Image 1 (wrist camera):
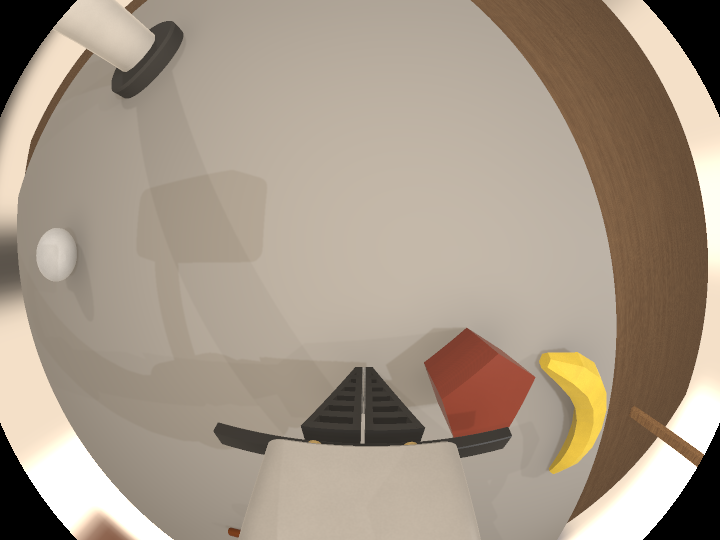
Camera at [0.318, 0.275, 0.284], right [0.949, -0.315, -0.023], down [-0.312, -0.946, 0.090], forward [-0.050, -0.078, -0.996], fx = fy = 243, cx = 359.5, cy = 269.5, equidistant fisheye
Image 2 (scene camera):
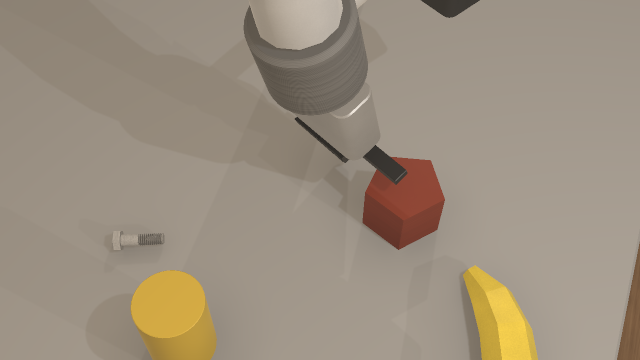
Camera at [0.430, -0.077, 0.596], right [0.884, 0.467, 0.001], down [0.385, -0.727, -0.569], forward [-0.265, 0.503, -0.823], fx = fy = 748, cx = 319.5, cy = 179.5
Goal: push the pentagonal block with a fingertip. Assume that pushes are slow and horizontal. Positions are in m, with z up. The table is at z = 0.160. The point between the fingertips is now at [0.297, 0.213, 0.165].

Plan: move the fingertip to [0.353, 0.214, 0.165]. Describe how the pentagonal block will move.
It slides, and turns clockwise by about 35° (seen from above).

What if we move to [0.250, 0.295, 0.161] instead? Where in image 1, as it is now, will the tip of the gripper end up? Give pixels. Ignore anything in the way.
[238, 255]
